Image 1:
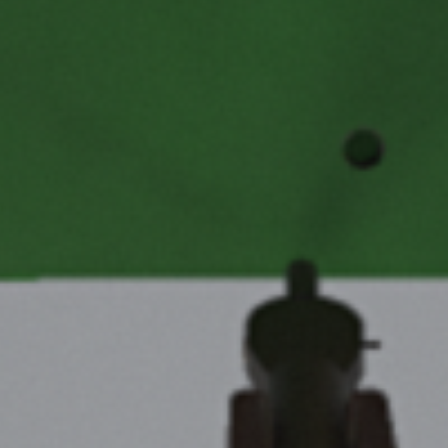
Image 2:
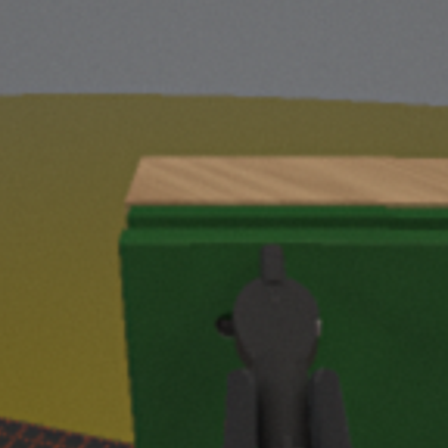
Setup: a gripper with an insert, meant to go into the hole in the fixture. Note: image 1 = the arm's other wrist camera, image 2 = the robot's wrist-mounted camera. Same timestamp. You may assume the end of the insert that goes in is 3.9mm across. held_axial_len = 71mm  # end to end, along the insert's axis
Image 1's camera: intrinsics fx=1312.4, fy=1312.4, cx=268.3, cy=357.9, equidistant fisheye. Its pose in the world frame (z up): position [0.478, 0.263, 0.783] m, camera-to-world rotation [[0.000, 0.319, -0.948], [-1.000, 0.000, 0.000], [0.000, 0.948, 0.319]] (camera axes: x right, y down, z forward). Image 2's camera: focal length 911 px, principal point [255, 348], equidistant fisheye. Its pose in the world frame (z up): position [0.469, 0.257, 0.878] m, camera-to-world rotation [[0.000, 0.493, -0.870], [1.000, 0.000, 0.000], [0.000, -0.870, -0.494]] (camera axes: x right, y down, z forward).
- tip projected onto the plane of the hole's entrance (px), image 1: [300, 269]
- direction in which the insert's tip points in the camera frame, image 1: [0.01, -0.33, 0.94]
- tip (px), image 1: [301, 274]
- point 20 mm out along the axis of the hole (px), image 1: [378, 183]
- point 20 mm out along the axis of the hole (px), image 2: [226, 389]
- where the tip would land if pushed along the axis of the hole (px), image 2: [271, 248]
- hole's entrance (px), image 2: [229, 324]
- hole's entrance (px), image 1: [363, 148]
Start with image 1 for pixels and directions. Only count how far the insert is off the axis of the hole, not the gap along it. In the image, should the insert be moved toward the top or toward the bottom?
Top
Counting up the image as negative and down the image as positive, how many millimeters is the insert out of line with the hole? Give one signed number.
+13.7 mm
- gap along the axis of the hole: 2.3 mm
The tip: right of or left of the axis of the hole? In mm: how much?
left, 6.8 mm
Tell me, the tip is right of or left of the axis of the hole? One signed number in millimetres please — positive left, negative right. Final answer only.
+6.8
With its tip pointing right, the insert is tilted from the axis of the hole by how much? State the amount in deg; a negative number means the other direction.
+1
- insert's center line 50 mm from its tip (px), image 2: [283, 435]
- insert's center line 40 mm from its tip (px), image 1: [307, 409]
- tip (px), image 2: [271, 254]
